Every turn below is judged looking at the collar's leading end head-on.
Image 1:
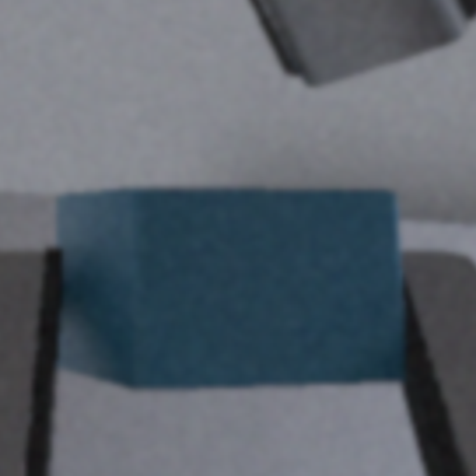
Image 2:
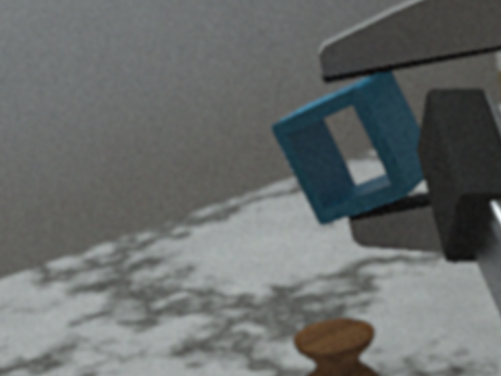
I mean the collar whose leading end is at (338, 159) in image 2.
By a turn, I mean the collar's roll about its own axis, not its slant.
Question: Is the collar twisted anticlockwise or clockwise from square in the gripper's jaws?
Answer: Anticlockwise
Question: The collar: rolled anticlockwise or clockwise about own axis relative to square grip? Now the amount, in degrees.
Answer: Anticlockwise, 19°
